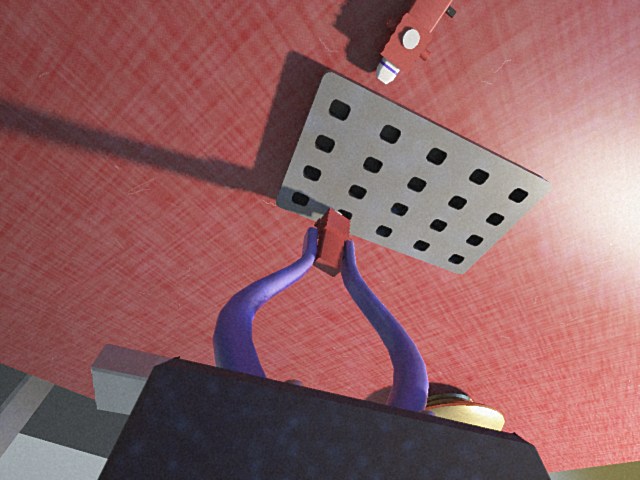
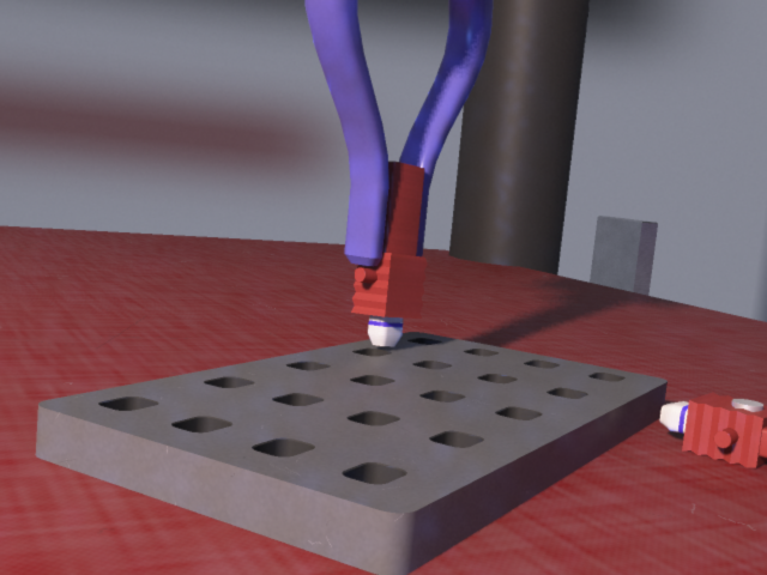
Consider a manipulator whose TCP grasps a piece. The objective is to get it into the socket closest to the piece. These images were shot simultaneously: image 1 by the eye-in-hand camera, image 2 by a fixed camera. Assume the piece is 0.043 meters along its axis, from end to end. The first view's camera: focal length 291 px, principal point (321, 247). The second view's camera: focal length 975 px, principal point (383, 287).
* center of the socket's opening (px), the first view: (343, 216)
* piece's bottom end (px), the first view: (336, 213)
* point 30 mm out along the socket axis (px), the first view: (345, 250)
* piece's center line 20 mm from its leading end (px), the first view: (332, 236)
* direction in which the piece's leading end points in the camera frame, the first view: [0.13, -0.63, 0.76]
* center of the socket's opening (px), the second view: (372, 352)
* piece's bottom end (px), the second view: (383, 345)
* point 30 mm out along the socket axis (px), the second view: (384, 223)
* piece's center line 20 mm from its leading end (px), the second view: (392, 261)
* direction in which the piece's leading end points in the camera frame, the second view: [-0.10, 1.00, 0.01]
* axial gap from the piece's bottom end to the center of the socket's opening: 1.1 mm
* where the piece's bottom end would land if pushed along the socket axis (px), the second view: (383, 350)
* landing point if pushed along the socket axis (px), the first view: (335, 212)

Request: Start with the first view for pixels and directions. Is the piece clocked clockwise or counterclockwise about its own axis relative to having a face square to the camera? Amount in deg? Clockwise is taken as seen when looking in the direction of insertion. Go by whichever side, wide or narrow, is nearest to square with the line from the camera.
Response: 27° clockwise

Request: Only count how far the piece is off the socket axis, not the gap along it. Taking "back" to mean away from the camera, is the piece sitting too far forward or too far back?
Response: too far forward

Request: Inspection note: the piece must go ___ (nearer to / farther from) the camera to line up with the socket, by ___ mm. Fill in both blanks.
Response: Farther from, 2.4 mm

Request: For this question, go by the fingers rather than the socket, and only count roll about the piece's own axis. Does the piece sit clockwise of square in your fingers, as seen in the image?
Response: Yes

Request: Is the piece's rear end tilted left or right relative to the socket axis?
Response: left

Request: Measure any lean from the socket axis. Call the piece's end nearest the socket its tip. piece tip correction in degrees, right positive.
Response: -6

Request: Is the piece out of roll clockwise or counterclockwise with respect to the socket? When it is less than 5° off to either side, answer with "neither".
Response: clockwise
